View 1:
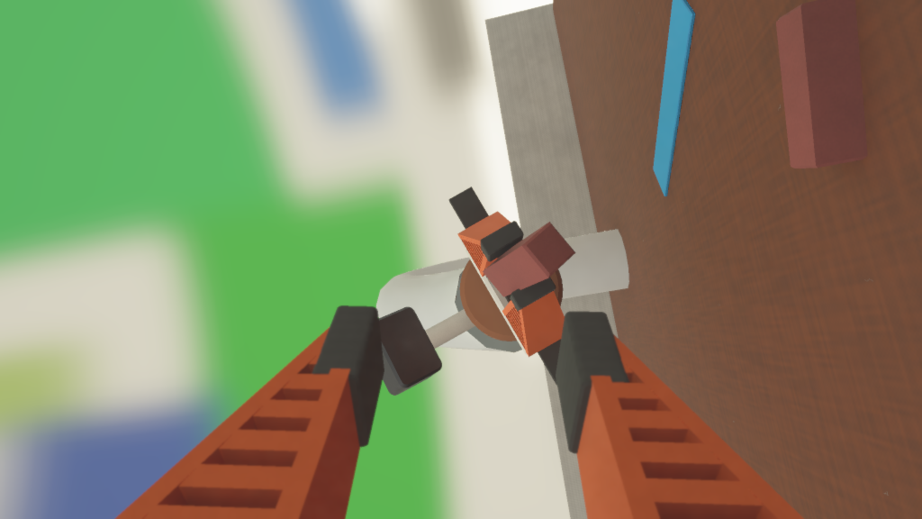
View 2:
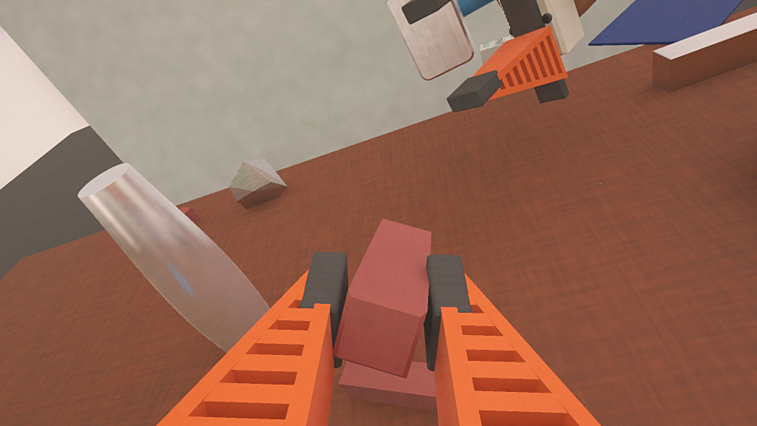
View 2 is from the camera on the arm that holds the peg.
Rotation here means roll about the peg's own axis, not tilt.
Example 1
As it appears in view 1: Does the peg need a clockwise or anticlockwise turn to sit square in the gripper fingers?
Clockwise

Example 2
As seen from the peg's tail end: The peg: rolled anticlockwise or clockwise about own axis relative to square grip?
Clockwise
